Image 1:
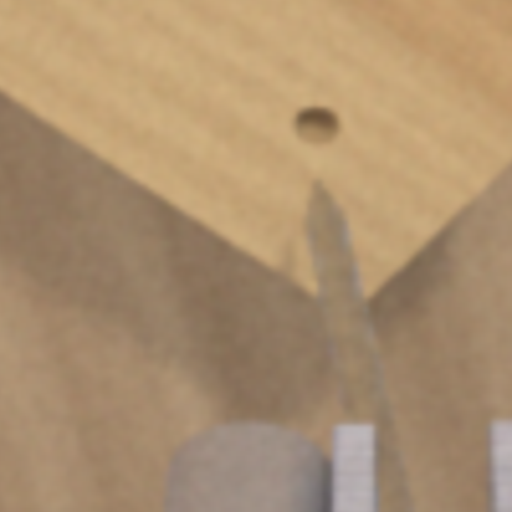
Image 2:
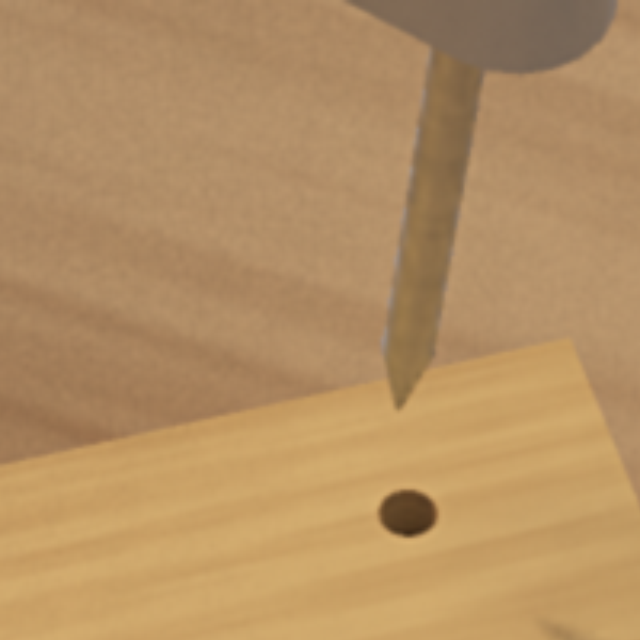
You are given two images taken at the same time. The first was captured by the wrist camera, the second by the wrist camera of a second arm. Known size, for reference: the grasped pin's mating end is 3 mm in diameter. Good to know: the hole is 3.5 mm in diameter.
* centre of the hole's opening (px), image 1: (316, 125)
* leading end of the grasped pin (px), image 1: (316, 181)
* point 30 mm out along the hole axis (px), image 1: (309, 383)
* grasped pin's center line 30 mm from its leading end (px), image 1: (379, 464)
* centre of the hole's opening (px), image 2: (408, 513)
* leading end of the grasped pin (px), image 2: (398, 407)
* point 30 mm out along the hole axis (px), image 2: (422, 146)
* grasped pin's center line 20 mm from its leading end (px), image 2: (445, 128)
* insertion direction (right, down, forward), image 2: [-0.01, 0.46, 0.89]
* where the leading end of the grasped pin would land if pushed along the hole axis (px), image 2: (395, 503)
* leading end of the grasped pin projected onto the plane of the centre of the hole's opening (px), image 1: (318, 114)
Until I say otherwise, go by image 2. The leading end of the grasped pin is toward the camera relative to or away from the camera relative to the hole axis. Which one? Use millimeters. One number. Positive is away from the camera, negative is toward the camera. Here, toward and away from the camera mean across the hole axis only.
+0.7
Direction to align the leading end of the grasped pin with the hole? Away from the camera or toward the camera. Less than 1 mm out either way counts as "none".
none
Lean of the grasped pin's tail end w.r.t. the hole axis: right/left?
right
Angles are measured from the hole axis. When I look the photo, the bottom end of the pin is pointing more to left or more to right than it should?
left
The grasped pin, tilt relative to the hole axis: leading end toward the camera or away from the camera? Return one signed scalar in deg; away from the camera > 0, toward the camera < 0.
-6
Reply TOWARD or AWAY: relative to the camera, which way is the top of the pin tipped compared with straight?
AWAY
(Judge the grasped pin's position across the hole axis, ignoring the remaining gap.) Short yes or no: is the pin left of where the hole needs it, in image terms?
Yes
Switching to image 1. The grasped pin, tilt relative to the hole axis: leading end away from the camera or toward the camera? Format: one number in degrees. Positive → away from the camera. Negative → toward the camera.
-1
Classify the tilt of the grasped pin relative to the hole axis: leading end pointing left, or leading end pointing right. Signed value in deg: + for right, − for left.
-8
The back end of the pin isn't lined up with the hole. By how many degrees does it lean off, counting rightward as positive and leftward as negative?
+8°
